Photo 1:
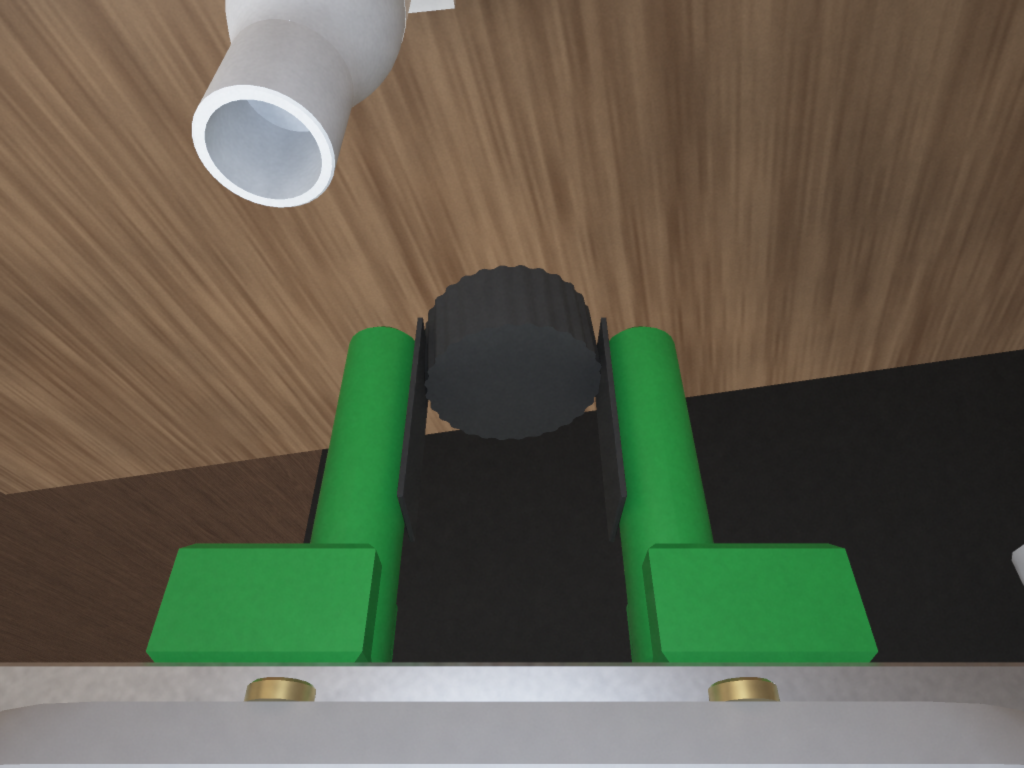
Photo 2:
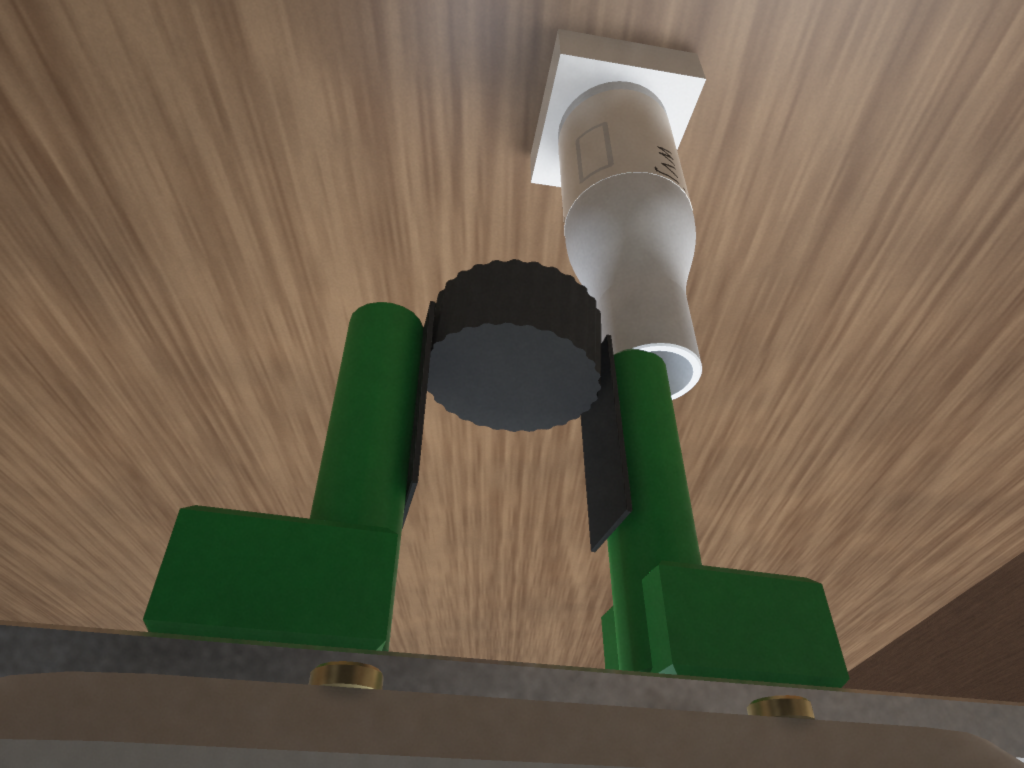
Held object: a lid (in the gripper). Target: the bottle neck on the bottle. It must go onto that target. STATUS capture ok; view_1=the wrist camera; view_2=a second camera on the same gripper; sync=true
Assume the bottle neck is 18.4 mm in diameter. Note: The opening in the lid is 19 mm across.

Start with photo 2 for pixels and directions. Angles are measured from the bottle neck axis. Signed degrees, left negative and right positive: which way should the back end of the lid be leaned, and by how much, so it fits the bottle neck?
+5°
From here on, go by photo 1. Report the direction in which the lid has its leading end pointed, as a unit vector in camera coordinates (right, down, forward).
[-0.07, -0.76, 0.65]
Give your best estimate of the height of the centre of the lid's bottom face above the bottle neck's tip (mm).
12.8
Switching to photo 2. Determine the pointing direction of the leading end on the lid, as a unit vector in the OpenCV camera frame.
[0.08, -0.80, 0.60]
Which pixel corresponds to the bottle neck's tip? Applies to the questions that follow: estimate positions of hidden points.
[652, 376]
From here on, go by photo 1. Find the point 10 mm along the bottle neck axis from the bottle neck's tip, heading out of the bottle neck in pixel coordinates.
[246, 199]
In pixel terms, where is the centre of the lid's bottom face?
[508, 329]
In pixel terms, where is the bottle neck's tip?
[264, 152]
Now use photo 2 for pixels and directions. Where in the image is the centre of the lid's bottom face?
[517, 321]
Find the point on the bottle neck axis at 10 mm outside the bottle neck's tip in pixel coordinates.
[659, 420]
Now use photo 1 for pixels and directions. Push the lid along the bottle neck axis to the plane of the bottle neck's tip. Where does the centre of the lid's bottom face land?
[508, 269]
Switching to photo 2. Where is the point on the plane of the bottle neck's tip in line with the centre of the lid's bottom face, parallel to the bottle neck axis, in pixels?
[516, 261]
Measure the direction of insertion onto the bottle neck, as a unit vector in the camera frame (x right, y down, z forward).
[0.00, -0.79, 0.62]
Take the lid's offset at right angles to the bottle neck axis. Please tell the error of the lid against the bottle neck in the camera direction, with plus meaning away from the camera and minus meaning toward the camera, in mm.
-32.4 mm
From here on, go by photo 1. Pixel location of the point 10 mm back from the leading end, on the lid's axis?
[513, 381]
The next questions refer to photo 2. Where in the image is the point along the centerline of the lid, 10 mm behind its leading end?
[511, 376]
